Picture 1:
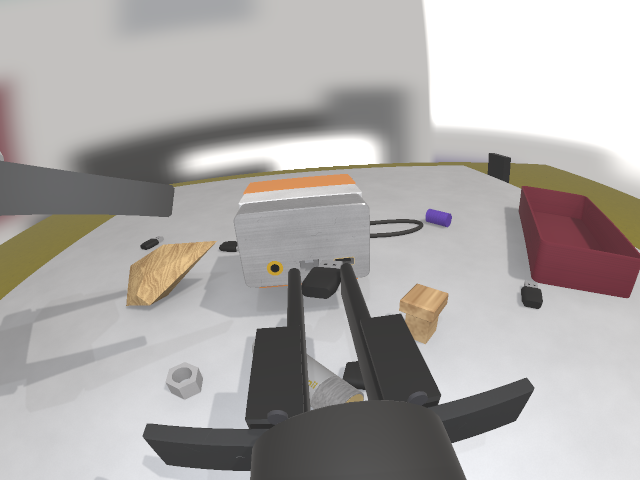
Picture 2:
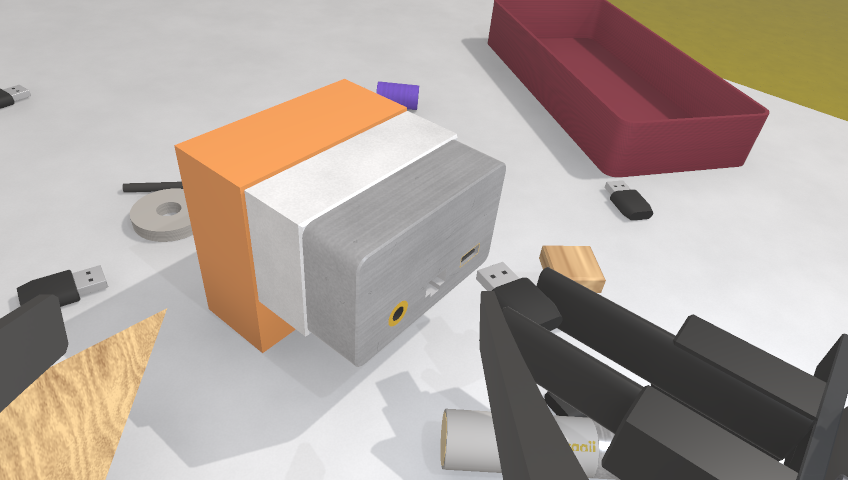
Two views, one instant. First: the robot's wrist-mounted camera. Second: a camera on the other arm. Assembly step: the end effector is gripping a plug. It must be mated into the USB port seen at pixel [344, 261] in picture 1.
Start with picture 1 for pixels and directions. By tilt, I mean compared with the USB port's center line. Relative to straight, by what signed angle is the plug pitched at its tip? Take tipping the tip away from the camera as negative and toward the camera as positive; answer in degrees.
-6.7°
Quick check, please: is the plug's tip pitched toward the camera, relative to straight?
No
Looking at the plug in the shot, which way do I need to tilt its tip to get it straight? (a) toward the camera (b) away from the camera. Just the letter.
a
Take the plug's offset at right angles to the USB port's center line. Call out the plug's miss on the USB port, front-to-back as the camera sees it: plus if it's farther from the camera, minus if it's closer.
-8 mm
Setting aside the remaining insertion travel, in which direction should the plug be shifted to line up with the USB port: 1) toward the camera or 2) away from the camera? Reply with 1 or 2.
2
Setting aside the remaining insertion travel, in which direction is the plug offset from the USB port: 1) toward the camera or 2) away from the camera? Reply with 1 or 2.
1
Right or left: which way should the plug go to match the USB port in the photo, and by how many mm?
Right, 7 mm
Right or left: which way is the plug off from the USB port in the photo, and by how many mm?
Left, 7 mm
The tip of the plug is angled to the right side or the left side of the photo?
It is angled to the right side.
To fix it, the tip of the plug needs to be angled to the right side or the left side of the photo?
It needs to be angled to the left side.
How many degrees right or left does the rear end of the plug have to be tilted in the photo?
20.3° right.
